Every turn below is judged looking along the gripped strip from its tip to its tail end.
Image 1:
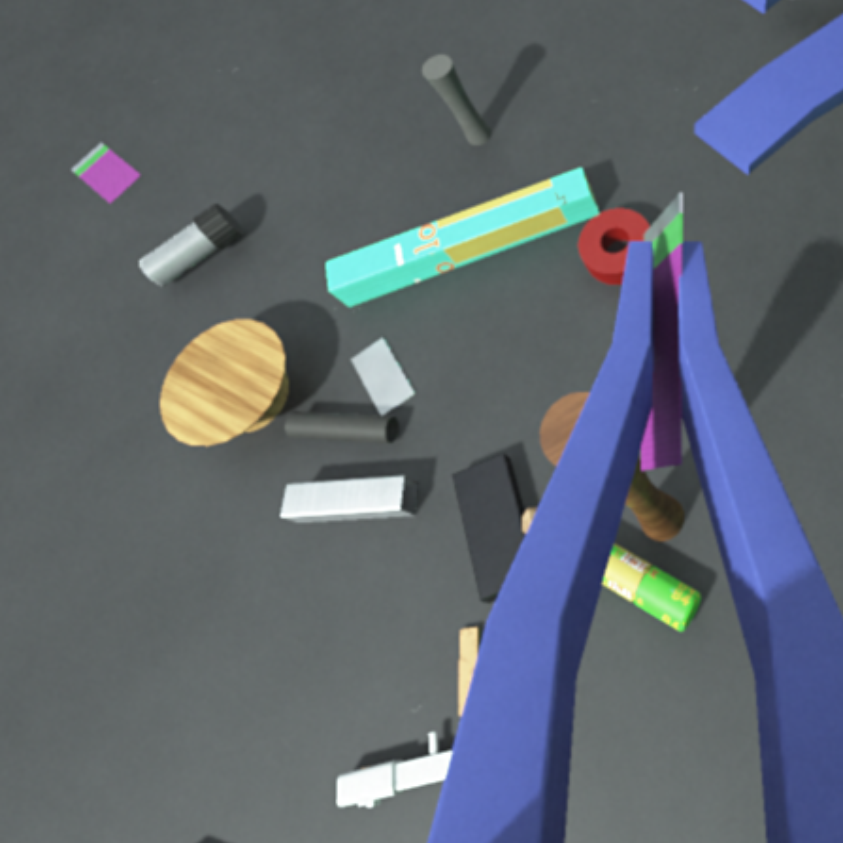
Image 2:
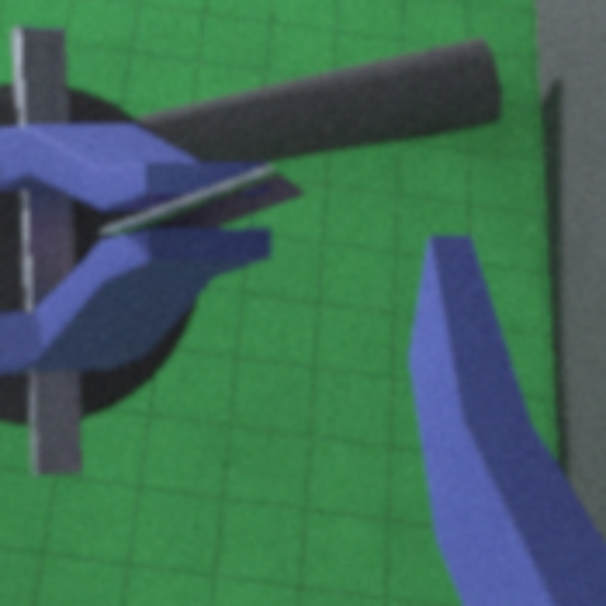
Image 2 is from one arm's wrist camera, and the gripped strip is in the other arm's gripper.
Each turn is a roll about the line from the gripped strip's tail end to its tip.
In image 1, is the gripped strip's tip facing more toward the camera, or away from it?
away
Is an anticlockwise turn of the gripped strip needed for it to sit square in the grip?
no
